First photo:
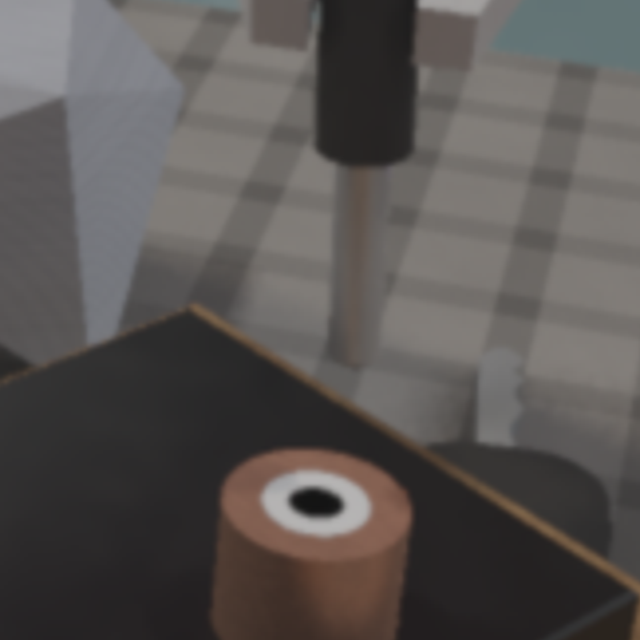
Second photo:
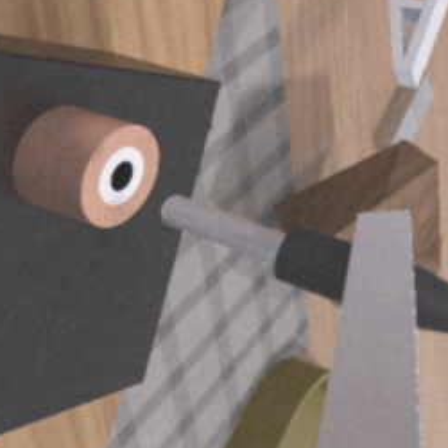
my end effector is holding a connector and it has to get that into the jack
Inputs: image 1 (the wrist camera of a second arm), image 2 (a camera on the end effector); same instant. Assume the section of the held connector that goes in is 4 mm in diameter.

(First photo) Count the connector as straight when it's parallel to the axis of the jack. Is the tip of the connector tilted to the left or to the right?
The tip is tilted to the right.

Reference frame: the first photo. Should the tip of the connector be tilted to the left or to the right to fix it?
The tip should be tilted to the left.

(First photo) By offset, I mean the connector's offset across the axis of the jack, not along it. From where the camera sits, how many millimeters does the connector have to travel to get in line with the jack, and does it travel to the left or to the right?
1.6 mm, to the left

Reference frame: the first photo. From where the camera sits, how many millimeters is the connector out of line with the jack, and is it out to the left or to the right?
1.6 mm, to the right

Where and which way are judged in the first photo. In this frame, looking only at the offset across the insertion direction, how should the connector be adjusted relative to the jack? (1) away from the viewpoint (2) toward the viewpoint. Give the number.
2

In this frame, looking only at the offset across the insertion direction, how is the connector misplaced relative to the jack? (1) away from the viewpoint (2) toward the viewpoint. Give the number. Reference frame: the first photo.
1
